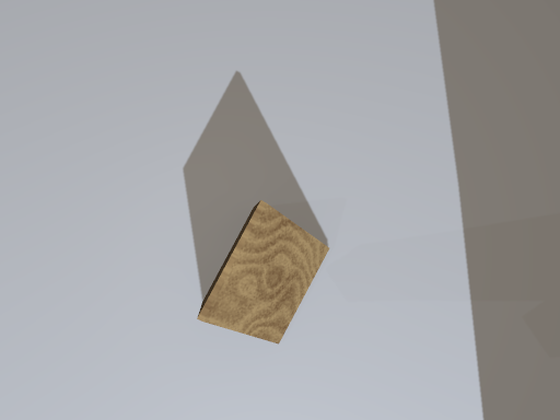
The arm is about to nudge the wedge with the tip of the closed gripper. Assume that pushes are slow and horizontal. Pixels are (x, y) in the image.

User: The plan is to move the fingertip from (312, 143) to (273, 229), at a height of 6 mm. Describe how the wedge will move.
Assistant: It slides along with almost no turn.
